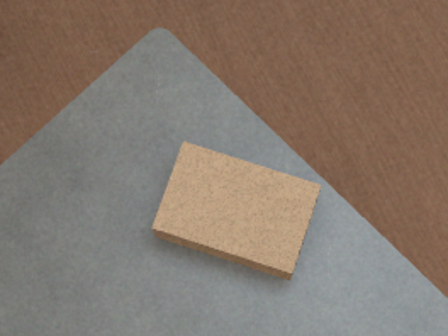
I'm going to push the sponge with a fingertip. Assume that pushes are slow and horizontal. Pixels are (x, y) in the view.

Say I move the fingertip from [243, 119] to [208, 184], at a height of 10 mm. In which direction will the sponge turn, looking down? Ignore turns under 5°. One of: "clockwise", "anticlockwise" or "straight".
anticlockwise
